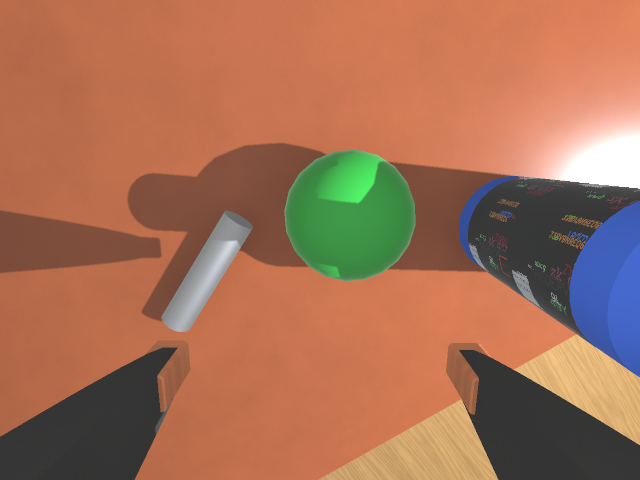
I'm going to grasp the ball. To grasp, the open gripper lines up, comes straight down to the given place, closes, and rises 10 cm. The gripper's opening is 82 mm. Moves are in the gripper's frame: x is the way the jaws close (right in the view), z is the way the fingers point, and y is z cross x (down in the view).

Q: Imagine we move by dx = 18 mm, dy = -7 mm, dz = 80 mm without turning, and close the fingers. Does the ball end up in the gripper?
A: No

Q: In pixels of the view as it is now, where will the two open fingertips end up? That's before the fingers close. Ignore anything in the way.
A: (274, 264) and (430, 265)

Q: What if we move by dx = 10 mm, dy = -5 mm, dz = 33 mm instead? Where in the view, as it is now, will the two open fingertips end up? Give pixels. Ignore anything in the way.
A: (241, 300) and (444, 302)

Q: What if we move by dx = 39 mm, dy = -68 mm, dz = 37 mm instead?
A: (313, 140) and (532, 142)

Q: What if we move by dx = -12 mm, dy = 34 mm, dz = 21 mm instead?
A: (184, 406) and (391, 407)

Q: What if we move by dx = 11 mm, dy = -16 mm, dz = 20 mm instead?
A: (236, 288) and (462, 290)

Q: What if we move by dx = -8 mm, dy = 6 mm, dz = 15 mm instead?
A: (184, 348) and (410, 349)

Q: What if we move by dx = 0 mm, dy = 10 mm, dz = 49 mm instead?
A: (228, 319) and (408, 321)

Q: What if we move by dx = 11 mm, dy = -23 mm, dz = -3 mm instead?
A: (217, 293) and (493, 296)

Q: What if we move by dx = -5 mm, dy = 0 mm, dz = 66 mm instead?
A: (224, 285) and (391, 287)
